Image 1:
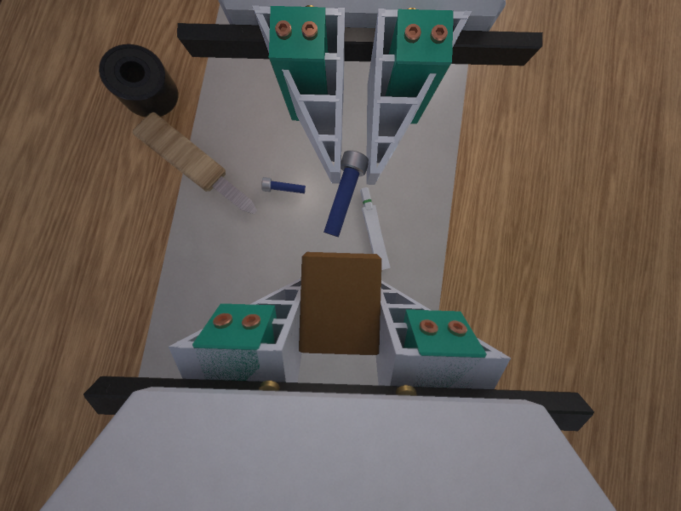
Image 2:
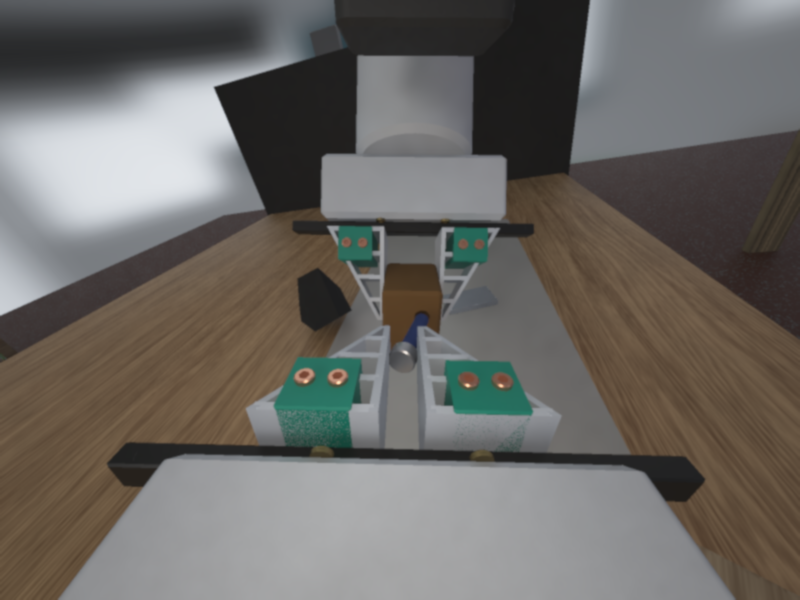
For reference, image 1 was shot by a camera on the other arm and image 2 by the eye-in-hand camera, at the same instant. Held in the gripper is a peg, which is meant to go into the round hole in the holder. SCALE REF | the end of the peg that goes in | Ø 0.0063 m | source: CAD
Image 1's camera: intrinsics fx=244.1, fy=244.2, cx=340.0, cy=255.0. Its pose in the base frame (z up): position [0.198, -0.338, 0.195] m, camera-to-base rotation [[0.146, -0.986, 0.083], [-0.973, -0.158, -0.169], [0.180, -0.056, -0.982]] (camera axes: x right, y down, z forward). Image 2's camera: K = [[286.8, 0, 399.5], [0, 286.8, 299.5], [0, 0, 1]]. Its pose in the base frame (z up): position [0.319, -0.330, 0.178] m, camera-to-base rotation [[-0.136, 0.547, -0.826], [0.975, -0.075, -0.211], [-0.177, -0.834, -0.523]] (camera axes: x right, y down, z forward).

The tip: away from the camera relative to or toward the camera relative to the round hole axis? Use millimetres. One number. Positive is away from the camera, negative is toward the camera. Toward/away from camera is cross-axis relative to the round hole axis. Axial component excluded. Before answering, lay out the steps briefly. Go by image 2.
Image 2: tip at x=421, y=319, round hole at x=422, y=317
Image 1: tip at x=331, y=234, round hole at x=329, y=253
Let g be the gap along the axis, d the offset away from image 2's camera, and s the offset to the right in image 2
s ≈ -0.2 mm
In image 2 it looks 1.0 mm out along the axis: 0.55 g + 0.84 d = 1.0
In image 1 it looks 7.3 mm out along the axis: 1.0 g - 0.02 d = 7.3
Solving: g = 7.2 mm, d = -3.5 mm
=> -3.5
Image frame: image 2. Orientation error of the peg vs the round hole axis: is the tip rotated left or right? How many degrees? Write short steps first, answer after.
Tip at x=421, y=319
30 mm back along its center line: x=402, y=359
If it were straight, that would be at x=425, y=364
The difference has a component of 22.6 px left
At about 2.71 px/mm, that's 22.6 / 2.71 = 8.3 mm
Its tail end leans asin(8.3 / 30) = 16° that way, so its tip points right
=> right, 16 degrees
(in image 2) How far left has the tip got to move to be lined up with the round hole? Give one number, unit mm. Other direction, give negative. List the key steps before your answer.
Tip at x=421, y=319, round hole at x=422, y=317
Gap along the axis ≈ 7.2 mm
Pushed straight in, it lands at x=421, y=311
Its miss has a component of 0.5 px left
Scale that way ≈ 2.07 px/mm
Offset = 0.5 / 2.07 = 0.2 mm
=> -0.2
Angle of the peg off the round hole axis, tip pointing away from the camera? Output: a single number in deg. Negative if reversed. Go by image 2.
4
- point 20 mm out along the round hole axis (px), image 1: x=330, y=204
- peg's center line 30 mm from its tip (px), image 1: x=355, y=161
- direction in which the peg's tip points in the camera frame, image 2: [0.31, -0.43, 0.85]
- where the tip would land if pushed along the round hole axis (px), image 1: x=330, y=253
